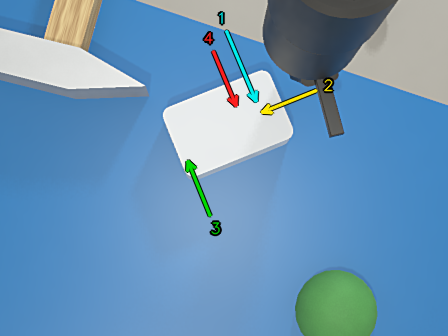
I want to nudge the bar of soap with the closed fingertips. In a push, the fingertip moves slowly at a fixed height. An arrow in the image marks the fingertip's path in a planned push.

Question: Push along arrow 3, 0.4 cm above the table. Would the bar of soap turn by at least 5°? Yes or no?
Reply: Yes

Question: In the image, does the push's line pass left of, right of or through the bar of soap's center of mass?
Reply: Left of it

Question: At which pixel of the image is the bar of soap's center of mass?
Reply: (227, 126)

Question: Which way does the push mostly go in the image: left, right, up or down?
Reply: up

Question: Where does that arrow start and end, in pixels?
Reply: From (209, 215) to (188, 161)
